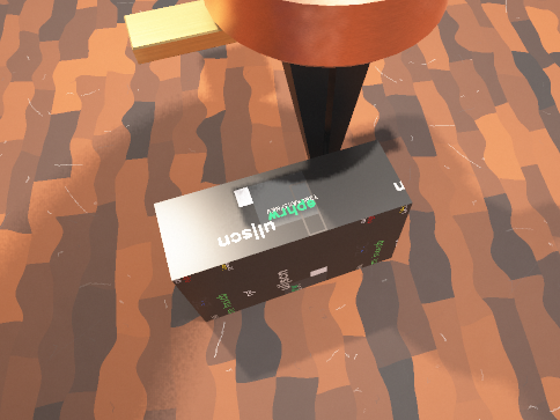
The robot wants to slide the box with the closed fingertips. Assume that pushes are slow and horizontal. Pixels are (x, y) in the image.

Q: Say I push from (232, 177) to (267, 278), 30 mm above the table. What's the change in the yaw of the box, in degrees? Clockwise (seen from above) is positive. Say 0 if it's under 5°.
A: -39
